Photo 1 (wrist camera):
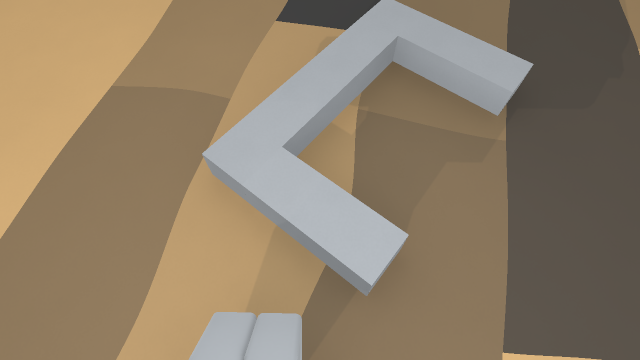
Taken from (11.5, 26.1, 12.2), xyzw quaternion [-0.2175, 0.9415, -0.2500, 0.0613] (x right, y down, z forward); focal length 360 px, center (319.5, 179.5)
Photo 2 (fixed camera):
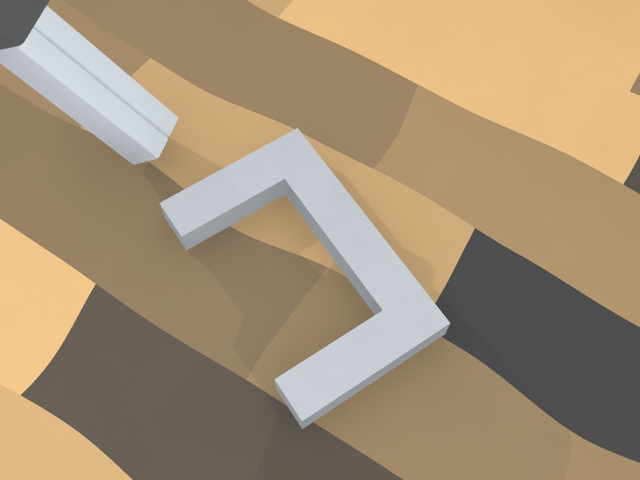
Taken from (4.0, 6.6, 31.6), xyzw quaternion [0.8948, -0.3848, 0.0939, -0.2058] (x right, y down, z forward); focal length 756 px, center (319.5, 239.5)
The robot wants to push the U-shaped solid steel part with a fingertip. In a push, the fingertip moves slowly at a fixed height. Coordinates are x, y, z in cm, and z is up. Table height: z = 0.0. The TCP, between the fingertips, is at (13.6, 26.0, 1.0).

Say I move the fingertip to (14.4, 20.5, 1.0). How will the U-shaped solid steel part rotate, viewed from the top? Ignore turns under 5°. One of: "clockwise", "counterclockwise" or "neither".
neither
